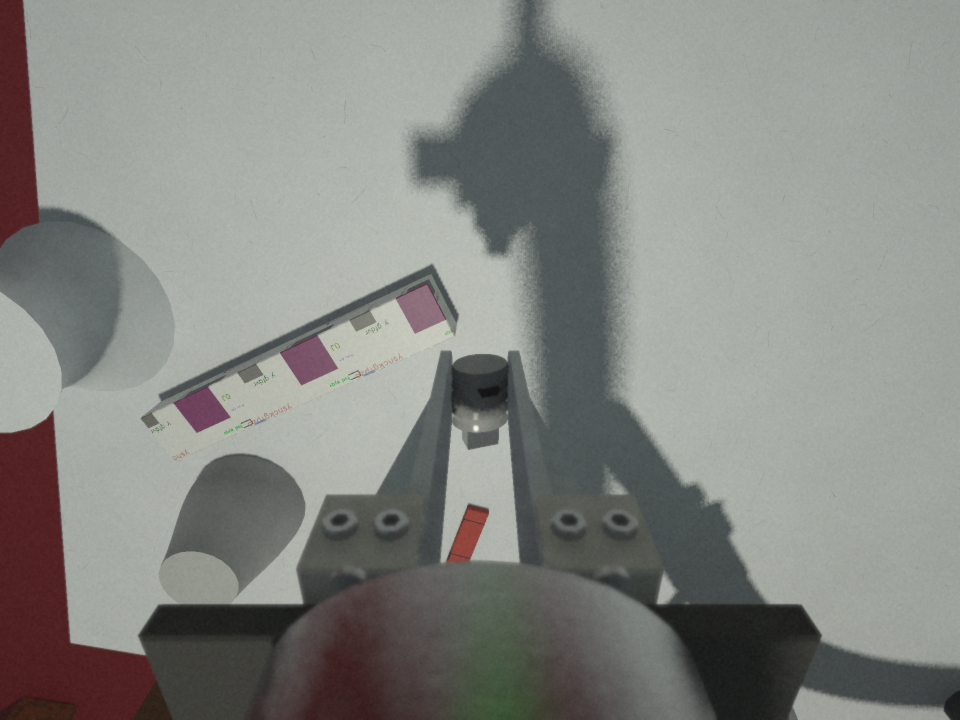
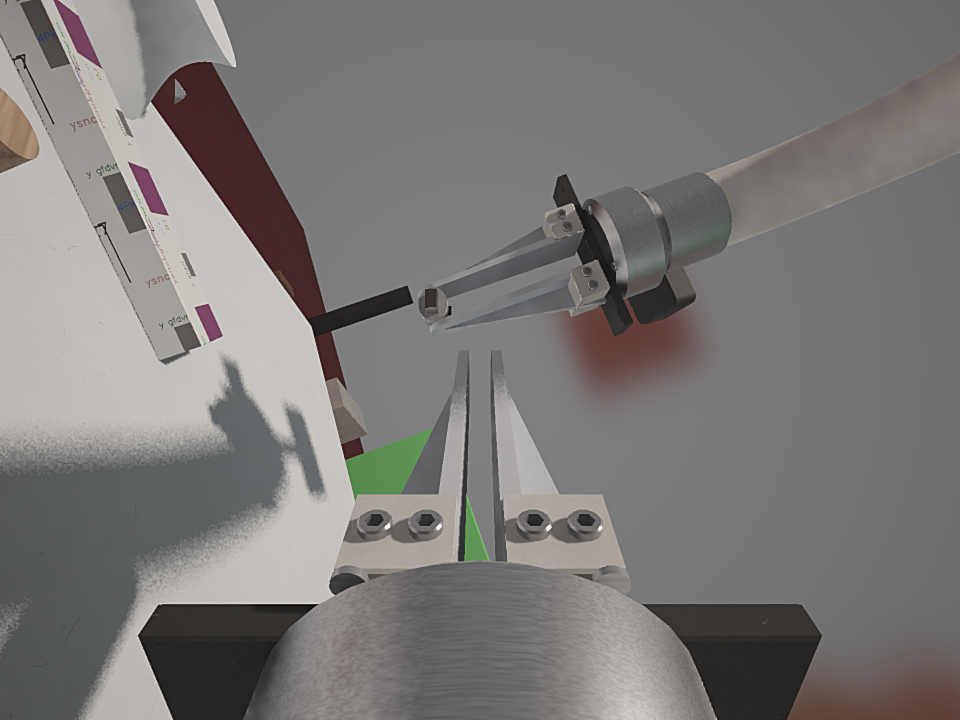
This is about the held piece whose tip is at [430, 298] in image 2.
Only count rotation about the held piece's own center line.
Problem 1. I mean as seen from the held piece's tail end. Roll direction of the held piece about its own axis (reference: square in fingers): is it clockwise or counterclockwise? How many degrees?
19° counterclockwise
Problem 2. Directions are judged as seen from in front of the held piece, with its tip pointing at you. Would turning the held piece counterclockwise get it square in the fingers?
Yes
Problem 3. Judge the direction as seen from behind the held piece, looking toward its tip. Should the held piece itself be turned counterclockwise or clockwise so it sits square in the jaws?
Clockwise
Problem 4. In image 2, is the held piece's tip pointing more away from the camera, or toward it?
Toward
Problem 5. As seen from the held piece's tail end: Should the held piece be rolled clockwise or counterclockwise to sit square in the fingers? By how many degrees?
19° clockwise
